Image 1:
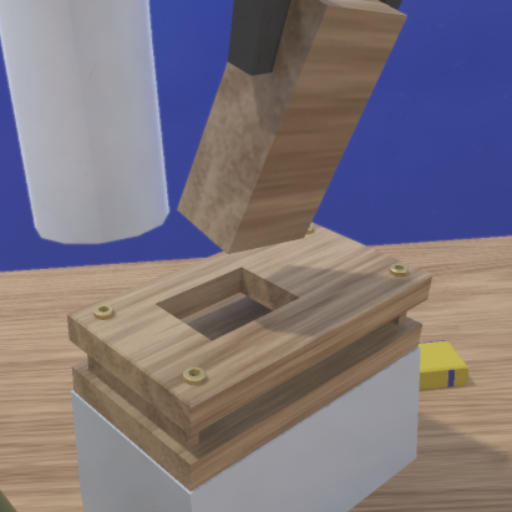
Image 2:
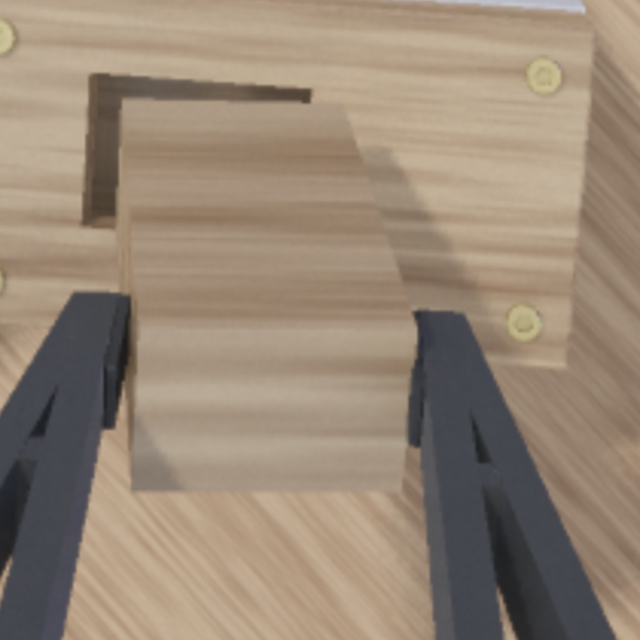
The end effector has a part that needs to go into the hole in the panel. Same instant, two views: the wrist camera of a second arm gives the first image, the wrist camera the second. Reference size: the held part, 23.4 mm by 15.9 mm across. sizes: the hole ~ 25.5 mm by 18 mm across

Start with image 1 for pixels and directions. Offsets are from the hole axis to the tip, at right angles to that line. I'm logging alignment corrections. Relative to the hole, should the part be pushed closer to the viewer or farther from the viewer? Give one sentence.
It should be pushed closer to the viewer.

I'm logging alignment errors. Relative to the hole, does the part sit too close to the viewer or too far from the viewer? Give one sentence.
It sits too far from the viewer.

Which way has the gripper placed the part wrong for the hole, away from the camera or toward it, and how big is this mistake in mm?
Away from the camera, 5 mm.

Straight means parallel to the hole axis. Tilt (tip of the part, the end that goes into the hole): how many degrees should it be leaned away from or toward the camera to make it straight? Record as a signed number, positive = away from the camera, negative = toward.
-3°

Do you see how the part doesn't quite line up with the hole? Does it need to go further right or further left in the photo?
It needs to go further left.

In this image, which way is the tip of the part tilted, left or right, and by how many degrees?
Left, 17 degrees

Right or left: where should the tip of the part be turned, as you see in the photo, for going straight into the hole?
right

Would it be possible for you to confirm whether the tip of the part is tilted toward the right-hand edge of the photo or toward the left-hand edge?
It is tilted toward the left-hand edge.
